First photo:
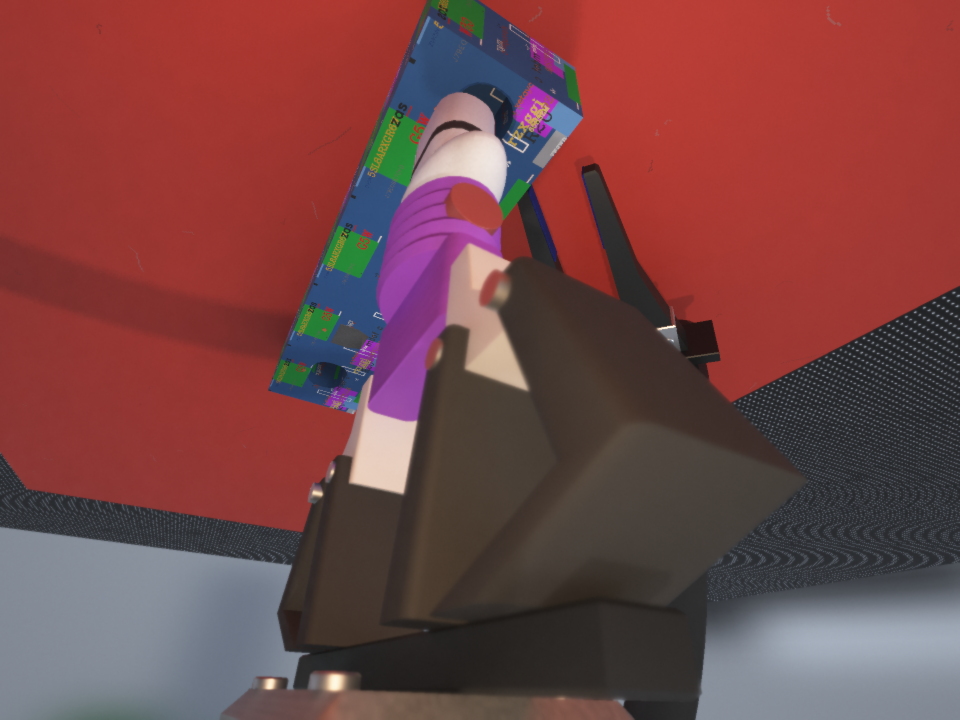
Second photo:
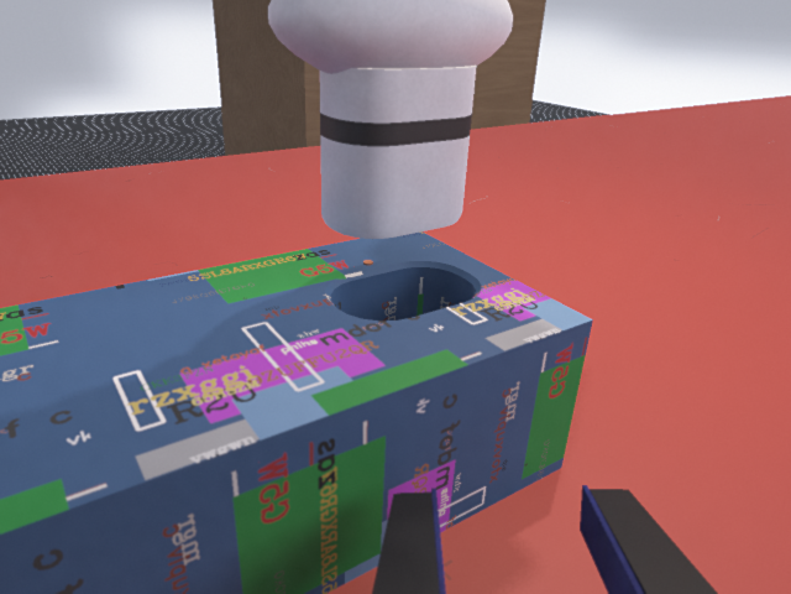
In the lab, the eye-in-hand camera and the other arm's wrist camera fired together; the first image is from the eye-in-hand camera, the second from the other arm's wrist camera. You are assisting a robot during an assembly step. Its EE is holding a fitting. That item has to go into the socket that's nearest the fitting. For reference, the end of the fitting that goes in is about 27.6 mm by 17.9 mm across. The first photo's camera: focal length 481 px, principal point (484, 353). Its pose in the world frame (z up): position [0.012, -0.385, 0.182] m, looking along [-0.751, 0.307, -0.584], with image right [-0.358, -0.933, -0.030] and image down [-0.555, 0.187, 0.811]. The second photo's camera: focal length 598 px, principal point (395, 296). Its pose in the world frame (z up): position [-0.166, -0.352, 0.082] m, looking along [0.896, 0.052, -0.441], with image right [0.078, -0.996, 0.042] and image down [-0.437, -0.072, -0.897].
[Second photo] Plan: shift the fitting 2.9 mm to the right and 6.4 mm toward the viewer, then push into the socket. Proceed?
Yes. It's already straight, so go ahead.
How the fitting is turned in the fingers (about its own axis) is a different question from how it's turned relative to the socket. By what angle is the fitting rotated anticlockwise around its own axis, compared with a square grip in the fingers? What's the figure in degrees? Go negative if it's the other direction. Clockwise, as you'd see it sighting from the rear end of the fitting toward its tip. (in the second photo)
0
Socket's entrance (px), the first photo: (474, 130)
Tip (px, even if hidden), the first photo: (455, 136)
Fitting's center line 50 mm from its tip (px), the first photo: (441, 250)
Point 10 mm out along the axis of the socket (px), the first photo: (473, 148)
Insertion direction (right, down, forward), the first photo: [0.03, -0.81, 0.58]
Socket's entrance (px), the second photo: (404, 287)
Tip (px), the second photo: (393, 218)
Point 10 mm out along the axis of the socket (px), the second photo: (407, 237)
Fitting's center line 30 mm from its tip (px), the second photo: (400, 48)
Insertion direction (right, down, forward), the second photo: [-0.04, 0.90, 0.44]
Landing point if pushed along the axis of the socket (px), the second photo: (390, 273)
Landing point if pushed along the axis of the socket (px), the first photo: (457, 116)
